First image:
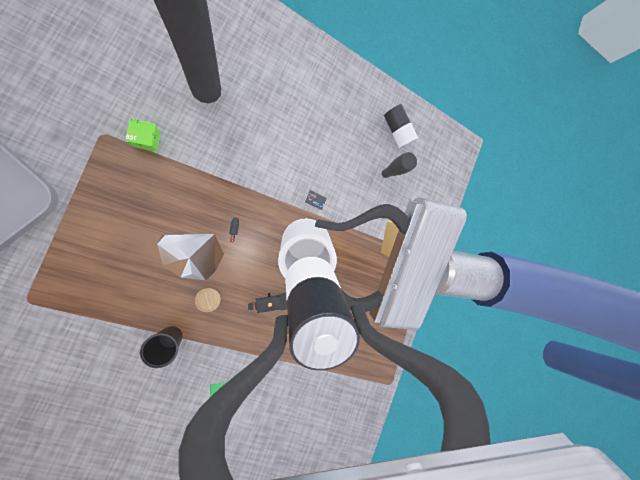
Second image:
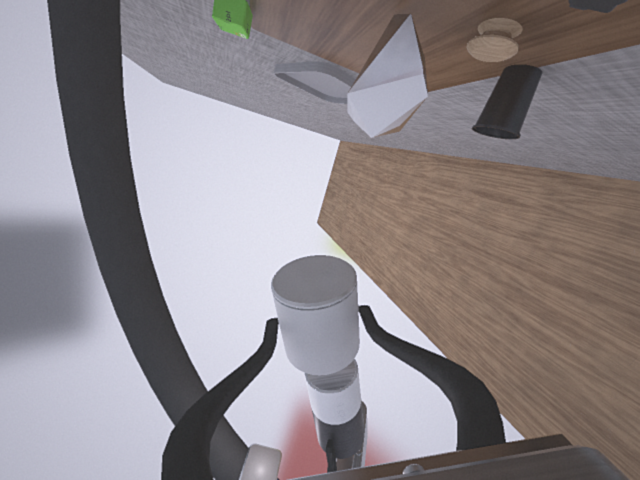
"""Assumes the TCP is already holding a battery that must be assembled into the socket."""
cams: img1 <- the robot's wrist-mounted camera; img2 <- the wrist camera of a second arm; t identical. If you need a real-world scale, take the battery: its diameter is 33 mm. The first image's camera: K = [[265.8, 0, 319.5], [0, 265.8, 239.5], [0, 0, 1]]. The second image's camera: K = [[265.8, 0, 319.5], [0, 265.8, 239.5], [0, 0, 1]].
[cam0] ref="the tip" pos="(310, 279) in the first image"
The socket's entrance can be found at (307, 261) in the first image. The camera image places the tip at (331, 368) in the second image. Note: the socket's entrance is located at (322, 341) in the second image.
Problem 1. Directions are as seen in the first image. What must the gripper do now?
Tilt the battery's rear end 4 degrees to the left and 3 degrees nearer to the camera, pivoting on its tip. Shift the battery 1 mm to the left and 4 mm nearer to the camera. Then slide it straight in.
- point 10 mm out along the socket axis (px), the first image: (308, 266)
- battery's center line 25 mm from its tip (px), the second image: (335, 396)
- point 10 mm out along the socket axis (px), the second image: (323, 353)
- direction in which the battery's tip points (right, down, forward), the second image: [-0.13, -0.92, -0.38]
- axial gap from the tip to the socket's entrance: 22 mm
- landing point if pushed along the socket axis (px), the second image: (328, 342)
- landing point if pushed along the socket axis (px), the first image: (309, 265)

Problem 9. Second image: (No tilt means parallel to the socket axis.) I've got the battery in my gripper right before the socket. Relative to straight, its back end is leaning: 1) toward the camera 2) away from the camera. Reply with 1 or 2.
1
